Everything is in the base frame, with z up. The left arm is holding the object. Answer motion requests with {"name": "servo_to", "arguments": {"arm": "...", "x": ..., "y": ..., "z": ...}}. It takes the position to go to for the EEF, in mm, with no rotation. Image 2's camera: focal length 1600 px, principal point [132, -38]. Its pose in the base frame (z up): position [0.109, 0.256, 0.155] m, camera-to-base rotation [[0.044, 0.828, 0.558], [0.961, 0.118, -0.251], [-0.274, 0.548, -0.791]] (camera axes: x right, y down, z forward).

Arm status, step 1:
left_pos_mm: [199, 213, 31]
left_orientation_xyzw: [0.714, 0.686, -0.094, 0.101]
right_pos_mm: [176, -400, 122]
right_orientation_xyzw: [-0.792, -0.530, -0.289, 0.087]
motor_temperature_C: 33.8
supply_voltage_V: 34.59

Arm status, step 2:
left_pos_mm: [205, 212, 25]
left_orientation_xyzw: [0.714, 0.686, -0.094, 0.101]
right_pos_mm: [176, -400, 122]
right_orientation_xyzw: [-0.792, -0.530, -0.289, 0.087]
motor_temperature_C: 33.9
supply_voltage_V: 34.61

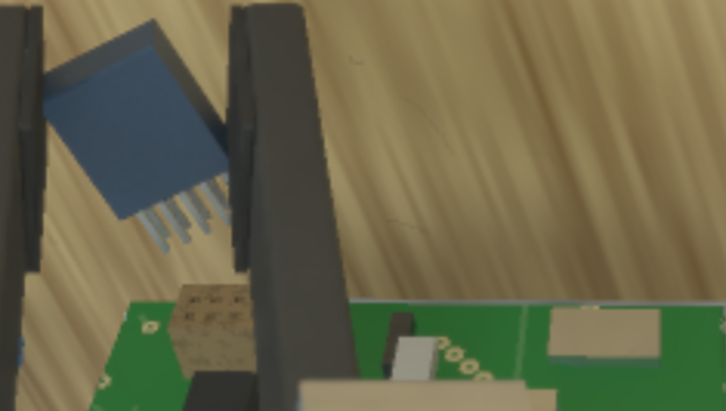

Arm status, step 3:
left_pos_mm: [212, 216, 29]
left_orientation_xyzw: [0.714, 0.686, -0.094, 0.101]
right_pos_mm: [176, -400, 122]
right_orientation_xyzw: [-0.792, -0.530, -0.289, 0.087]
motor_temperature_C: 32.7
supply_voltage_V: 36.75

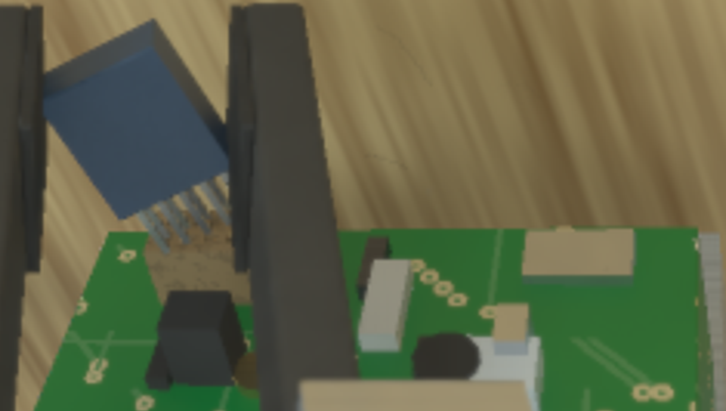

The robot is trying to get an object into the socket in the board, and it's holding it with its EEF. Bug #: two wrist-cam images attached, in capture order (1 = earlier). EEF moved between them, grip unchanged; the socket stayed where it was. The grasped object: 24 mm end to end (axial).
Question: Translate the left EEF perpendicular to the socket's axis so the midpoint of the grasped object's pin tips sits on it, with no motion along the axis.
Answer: {"name": "servo_to", "arguments": {"arm": "left", "x": 212, "y": 216, "z": 28}}
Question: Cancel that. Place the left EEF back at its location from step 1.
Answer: {"name": "servo_to", "arguments": {"arm": "left", "x": 199, "y": 213, "z": 31}}
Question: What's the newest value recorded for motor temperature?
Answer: 32.7 C
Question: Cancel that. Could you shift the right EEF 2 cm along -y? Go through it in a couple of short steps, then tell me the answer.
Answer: Now at [176, -400, 122]
Move by [0, -20, 0]
x: 176 + 0 = 176
y: -400 - 20 = -420
z: 122 + 0 = 122
Answer: {"name": "servo_to", "arguments": {"arm": "right", "x": 176, "y": -420, "z": 122}}
